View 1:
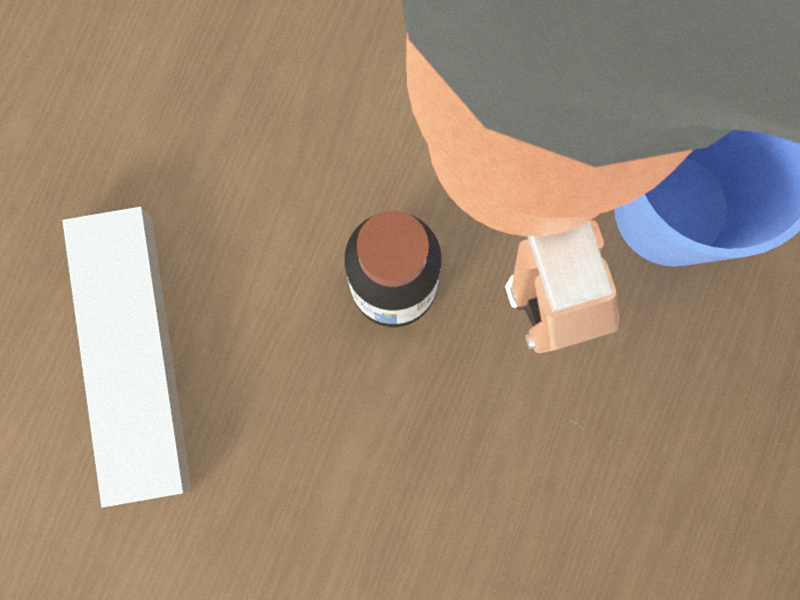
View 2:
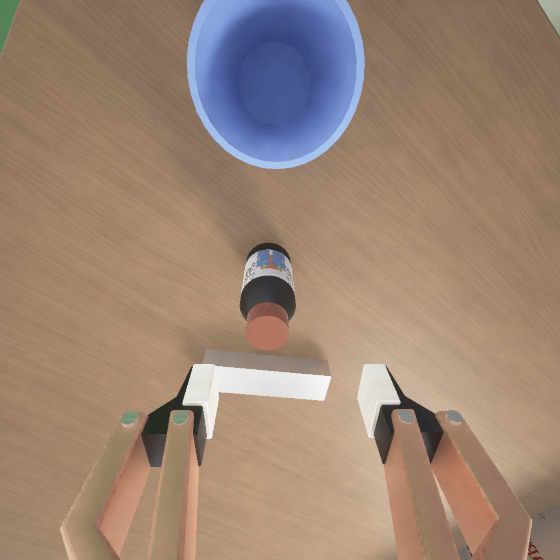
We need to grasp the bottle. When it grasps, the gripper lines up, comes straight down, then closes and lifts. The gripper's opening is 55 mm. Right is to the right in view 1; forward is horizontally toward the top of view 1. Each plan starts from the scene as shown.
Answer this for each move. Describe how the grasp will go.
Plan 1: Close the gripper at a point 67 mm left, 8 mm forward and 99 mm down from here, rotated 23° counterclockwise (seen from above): A finger hits the bottle on the way in.
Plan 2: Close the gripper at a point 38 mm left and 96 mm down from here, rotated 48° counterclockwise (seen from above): It's held firmly, and lifts cleanly.
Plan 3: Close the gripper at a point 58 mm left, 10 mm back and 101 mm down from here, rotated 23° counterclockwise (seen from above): It slips out as the fingers close.
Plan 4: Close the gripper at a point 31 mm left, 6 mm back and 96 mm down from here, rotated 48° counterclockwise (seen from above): It's held firmly, and lifts cleanly.
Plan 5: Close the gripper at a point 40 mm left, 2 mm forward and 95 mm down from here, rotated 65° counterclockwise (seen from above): It's held firmly, and lifts cleanly.
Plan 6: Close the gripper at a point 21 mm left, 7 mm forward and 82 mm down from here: A finger catches its edge, and pushes it aside.
